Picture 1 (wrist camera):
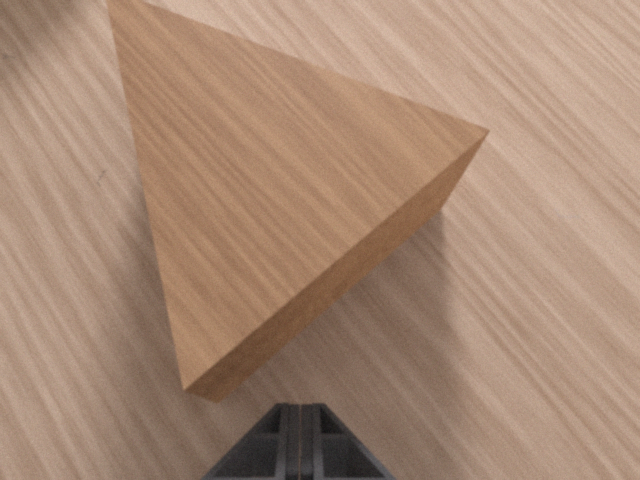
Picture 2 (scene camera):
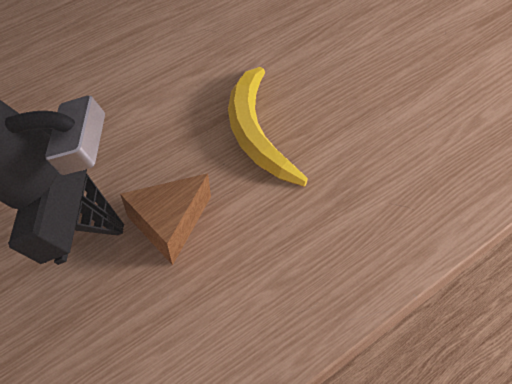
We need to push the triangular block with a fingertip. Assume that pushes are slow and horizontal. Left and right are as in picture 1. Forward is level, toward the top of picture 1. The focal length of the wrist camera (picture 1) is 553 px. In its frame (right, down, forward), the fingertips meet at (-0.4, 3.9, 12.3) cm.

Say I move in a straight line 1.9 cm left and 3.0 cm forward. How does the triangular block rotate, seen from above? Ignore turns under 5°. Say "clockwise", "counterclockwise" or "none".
clockwise
